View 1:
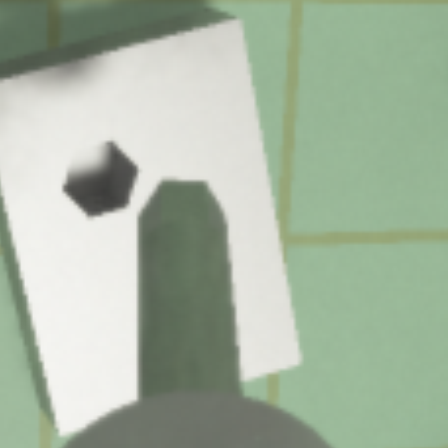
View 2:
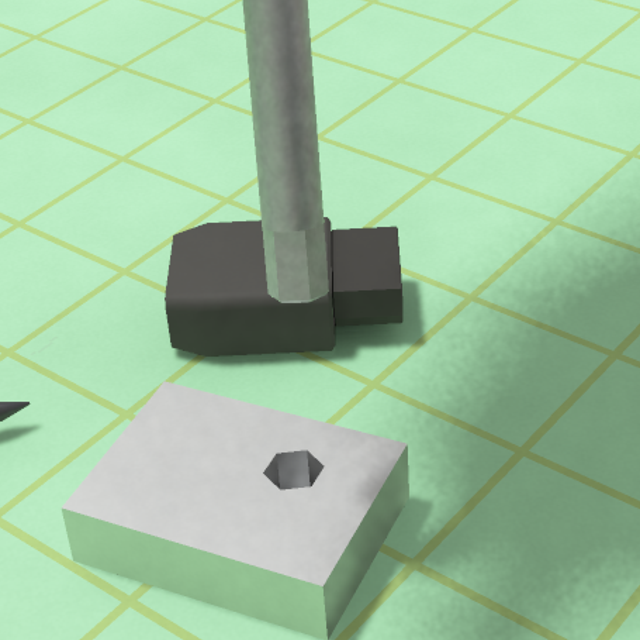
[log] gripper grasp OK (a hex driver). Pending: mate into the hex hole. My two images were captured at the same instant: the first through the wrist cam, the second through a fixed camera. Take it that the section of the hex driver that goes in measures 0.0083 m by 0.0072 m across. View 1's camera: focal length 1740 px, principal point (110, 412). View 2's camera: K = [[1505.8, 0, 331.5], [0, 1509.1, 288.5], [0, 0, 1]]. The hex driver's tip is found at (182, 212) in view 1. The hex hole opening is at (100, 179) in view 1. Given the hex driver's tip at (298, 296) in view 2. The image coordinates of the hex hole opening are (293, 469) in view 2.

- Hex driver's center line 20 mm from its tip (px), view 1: (186, 313)
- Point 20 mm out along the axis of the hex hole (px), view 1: (150, 217)
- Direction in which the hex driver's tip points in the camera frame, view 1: [0.02, -0.53, 0.85]
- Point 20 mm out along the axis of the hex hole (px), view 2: (283, 365)
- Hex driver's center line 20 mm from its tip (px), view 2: (287, 149)
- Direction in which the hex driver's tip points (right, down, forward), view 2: [0.07, 0.96, 0.27]
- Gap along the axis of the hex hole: 0.0329 m
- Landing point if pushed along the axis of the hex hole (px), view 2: (314, 475)
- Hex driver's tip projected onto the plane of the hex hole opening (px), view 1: (95, 150)
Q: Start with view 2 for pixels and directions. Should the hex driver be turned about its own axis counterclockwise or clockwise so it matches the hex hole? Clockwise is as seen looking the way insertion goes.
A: Counterclockwise
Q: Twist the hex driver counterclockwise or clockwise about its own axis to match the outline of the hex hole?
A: Counterclockwise
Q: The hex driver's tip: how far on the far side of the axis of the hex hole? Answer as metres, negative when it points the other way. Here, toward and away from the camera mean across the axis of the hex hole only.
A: -0.0017
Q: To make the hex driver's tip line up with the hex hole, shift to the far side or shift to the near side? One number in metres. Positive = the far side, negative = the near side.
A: +0.0017
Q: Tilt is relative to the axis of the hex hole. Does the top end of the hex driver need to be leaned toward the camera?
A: Yes
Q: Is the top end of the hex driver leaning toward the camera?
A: No
